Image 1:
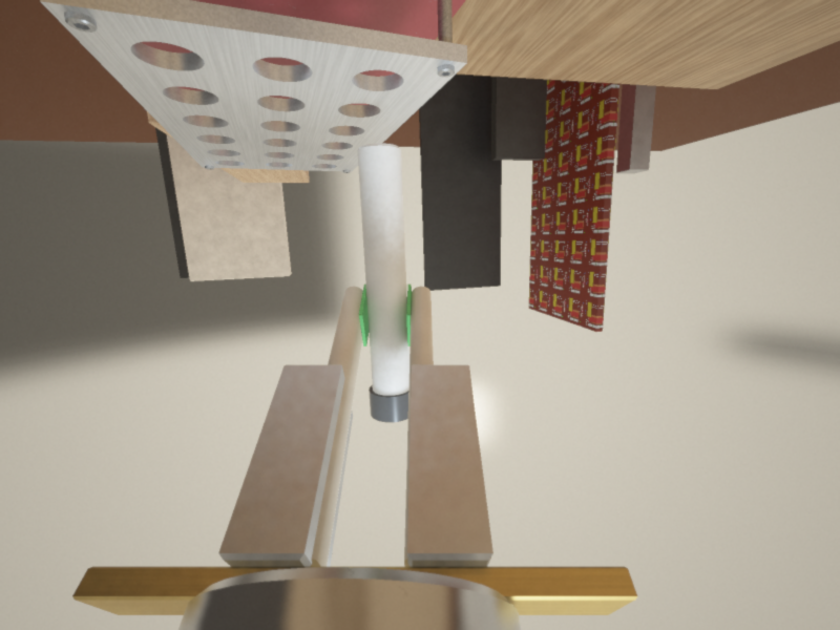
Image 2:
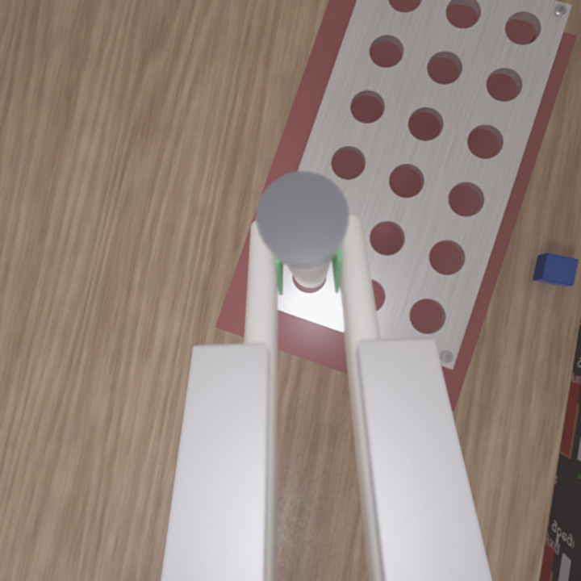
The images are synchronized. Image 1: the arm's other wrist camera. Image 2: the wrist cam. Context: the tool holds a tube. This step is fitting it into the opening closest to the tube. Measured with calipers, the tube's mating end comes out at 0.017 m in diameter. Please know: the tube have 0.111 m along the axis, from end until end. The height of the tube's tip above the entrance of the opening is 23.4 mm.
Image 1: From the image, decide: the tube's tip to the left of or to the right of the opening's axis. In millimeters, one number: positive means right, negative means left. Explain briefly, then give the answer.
Tip at (379, 148), opening at (378, 81)
Gap along the axis ≈ 23.4 mm
Pushed straight in, it lands at (375, 82)
Its miss has a component of 2.5 px left
Scale that way ≈ 2.66 px/mm
Offset = 2.5 / 2.66 = 0.9 mm
Final answer: -0.9
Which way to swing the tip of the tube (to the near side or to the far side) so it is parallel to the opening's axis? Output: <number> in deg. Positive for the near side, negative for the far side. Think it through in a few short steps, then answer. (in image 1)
If it were straight, the tube would be seen about 77° from end-on
It's seen about 77° from end-on
Its back end leans 77 - 77 = 0°
Final answer: 0
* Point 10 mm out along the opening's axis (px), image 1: (379, 110)
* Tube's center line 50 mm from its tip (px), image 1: (385, 276)
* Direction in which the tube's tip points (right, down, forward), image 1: [-0.03, -0.98, -0.20]
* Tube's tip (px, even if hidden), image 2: (310, 270)
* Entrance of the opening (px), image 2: (309, 276)
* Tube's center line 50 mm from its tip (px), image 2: (308, 256)
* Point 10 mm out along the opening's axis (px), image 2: (309, 274)
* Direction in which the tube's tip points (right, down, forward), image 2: [0.07, 0.06, 1.00]
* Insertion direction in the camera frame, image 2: [0.07, 0.06, 1.00]
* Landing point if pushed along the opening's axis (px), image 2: (311, 275)
